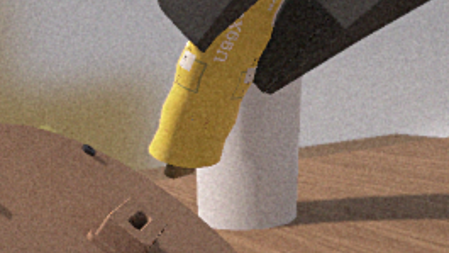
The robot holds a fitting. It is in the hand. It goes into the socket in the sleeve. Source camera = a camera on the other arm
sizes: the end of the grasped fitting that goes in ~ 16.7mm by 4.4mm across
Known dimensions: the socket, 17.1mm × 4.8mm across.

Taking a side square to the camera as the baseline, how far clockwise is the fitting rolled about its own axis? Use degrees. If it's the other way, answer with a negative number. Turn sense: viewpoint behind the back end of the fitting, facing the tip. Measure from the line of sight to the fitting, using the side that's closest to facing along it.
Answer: 24
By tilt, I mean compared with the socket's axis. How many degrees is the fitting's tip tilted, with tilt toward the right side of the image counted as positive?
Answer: 15°
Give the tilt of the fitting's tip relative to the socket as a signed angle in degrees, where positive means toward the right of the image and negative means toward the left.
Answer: +15°
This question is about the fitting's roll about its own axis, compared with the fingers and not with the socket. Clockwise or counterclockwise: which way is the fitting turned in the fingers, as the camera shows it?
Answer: counterclockwise
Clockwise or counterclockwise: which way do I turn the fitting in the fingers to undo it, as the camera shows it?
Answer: clockwise
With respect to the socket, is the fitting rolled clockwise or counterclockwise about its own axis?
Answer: clockwise
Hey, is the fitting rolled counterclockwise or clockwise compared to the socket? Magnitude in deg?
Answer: clockwise, 16°
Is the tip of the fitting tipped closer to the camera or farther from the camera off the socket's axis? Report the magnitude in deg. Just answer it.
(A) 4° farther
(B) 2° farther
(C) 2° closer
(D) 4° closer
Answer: A
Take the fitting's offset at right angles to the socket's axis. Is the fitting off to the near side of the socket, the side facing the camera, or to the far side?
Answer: far
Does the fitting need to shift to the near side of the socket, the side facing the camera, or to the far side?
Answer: near
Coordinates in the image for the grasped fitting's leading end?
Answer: (178, 173)
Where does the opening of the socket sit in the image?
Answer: (140, 219)
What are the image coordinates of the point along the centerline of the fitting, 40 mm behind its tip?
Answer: (225, 47)
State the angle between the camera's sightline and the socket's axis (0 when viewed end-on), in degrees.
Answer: 70°
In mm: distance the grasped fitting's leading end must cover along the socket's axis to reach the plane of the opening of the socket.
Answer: 19.9 mm
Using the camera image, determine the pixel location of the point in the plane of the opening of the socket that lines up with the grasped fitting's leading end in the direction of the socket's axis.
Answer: (145, 220)
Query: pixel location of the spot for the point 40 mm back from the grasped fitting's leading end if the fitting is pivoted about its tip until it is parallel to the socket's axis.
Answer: (257, 63)
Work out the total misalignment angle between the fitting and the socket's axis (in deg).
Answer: 16°
